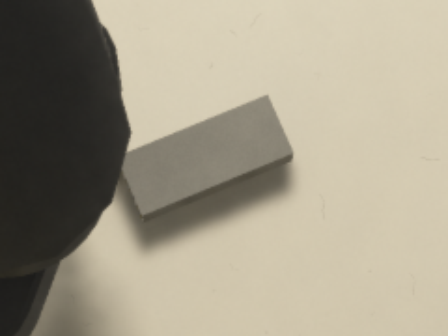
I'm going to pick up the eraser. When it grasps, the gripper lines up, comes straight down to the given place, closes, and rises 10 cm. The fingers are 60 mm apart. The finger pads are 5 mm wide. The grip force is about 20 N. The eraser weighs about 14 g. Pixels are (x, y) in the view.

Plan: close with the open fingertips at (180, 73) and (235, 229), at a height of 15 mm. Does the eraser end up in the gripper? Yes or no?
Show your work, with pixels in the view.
Way in: clear.
Between the pads: nothing. They close 2 mm short of it.
Answer: No
